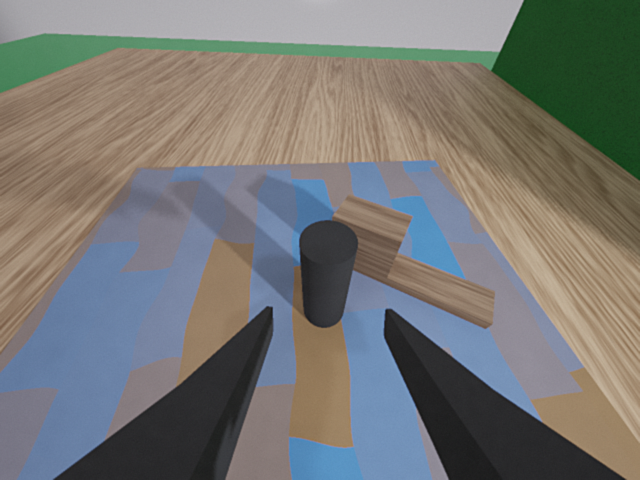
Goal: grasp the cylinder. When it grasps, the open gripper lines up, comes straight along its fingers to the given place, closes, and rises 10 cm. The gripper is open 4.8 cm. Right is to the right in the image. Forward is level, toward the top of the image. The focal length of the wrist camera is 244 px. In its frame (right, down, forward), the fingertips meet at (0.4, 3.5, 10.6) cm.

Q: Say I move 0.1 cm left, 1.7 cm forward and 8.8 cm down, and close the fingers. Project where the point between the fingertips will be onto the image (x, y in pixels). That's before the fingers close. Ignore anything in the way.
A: (320, 346)

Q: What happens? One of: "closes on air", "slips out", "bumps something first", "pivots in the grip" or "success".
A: closes on air

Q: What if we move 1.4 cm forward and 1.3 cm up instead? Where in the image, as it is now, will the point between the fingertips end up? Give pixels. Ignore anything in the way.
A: (329, 275)

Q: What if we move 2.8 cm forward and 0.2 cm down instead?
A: (327, 268)

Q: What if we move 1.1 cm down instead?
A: (327, 330)

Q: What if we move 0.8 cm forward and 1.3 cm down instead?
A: (327, 315)

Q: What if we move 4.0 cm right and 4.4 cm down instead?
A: (394, 353)

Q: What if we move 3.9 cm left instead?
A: (238, 320)

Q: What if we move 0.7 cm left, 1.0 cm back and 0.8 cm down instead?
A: (311, 351)
